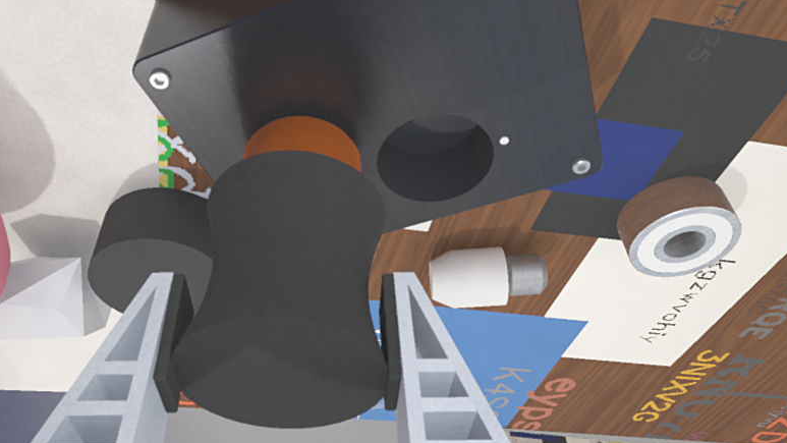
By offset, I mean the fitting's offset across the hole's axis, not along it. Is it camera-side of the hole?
Yes.

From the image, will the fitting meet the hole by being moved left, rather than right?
No

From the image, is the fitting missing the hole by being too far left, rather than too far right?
Yes

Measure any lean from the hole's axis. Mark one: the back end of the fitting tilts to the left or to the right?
left

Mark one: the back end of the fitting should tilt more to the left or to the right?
right
